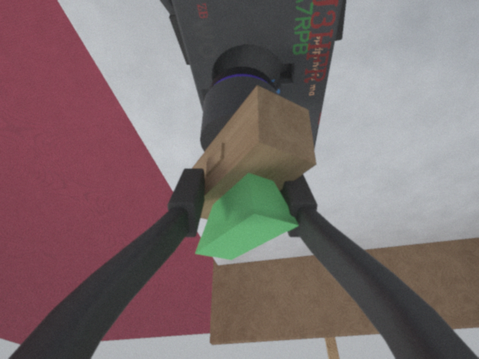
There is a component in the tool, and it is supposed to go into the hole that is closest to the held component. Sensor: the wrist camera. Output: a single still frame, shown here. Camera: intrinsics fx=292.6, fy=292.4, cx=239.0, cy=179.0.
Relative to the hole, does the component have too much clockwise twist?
Yes.
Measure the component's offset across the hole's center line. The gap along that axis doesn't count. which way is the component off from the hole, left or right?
left
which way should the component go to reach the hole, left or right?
right
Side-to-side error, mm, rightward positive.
-3 mm
